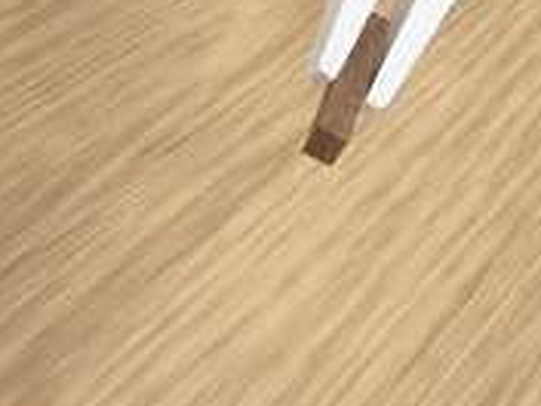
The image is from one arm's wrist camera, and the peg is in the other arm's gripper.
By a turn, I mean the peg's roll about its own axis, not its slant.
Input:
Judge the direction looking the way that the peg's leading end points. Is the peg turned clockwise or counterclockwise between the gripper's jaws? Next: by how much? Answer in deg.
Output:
9 deg clockwise

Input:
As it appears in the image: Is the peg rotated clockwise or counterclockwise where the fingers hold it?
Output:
counterclockwise
